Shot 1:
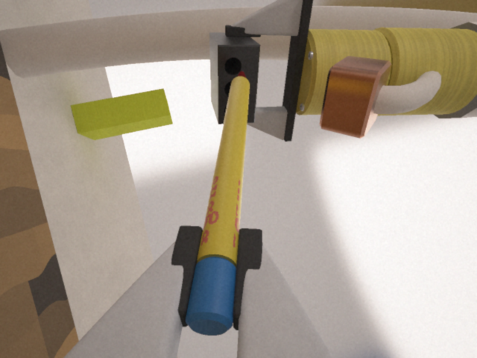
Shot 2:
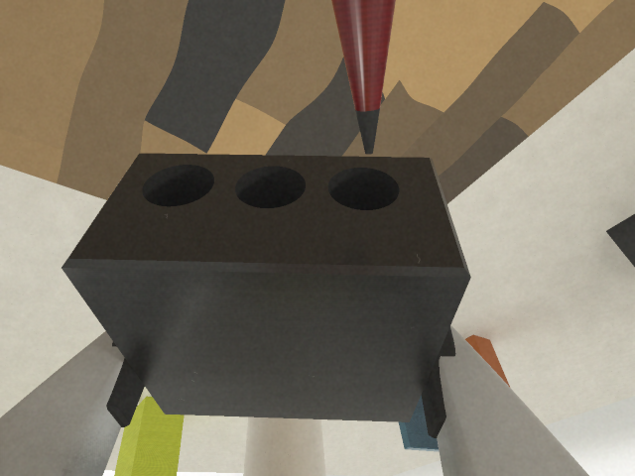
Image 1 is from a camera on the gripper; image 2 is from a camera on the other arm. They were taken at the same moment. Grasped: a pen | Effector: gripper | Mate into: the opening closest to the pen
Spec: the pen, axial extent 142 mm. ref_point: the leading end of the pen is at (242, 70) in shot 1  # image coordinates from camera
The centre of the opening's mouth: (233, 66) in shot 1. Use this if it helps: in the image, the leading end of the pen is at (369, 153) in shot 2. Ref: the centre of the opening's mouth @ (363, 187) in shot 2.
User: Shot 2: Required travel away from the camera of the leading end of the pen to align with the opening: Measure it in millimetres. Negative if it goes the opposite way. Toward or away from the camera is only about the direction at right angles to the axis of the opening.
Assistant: 4
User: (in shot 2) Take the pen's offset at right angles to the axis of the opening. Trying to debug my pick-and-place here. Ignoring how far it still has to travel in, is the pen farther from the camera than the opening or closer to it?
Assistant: Closer
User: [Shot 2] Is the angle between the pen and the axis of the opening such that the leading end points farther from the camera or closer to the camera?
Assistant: Closer
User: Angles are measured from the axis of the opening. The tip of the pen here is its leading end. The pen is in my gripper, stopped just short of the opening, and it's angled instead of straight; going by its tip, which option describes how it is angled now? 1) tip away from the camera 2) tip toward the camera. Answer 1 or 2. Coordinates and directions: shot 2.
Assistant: 2
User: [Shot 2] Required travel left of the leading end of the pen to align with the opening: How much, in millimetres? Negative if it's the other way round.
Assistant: 0
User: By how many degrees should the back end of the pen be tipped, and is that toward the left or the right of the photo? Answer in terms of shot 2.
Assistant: 8°, toward the right.
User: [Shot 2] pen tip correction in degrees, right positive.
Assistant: -8
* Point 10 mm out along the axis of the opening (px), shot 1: (236, 71)
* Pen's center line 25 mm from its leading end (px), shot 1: (240, 88)
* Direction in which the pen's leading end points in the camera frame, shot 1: [0.06, -0.65, 0.76]
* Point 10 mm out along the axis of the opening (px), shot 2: (369, 124)
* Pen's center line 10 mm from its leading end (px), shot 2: (366, 65)
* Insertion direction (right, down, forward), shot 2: [0.00, 0.72, 0.70]
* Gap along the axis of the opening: 8 mm
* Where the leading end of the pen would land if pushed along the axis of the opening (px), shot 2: (363, 204)
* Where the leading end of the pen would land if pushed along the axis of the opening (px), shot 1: (239, 66)
